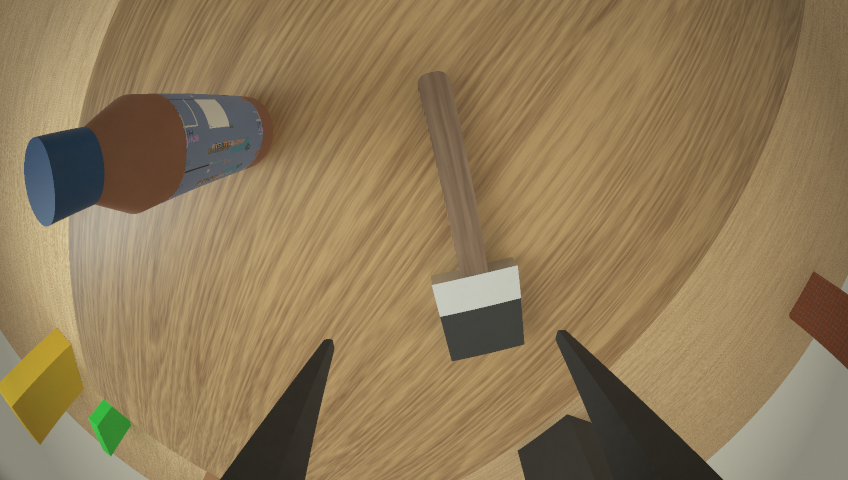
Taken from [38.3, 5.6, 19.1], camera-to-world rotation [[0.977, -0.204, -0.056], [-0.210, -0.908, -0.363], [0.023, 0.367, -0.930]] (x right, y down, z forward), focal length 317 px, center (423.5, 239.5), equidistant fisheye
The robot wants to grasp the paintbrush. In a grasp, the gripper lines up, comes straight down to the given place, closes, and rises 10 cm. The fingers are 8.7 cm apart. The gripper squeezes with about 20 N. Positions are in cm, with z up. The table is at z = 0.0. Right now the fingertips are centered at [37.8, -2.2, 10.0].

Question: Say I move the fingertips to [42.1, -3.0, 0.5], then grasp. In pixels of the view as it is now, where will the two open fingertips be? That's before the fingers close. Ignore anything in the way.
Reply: [436, 245] and [562, 242]

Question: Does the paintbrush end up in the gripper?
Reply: Yes
